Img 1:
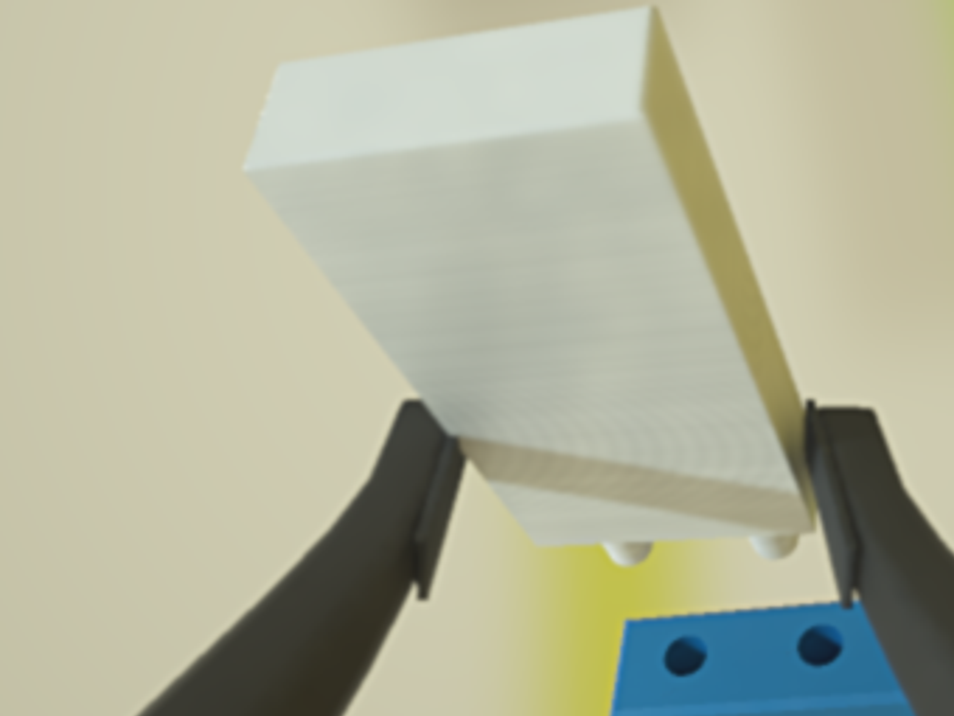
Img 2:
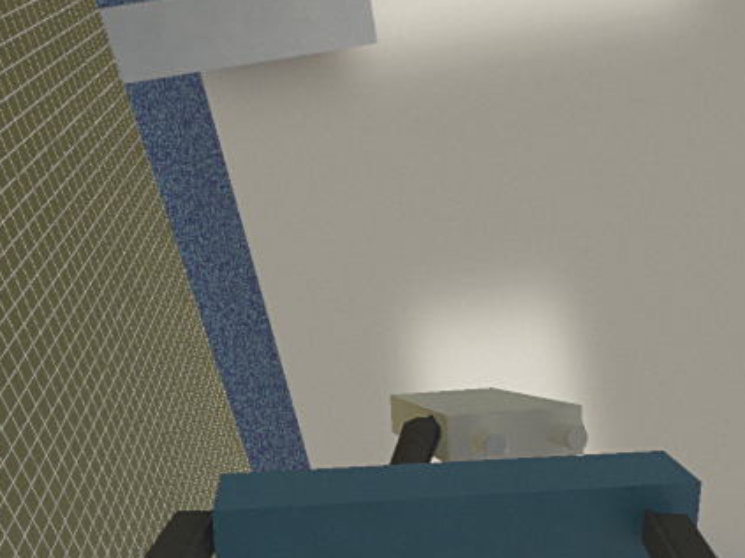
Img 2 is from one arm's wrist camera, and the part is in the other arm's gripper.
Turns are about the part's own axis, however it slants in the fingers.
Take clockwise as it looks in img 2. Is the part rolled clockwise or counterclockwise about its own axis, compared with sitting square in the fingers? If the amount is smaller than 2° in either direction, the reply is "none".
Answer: counterclockwise
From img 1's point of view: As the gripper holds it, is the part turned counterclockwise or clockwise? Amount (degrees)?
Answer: 4° clockwise
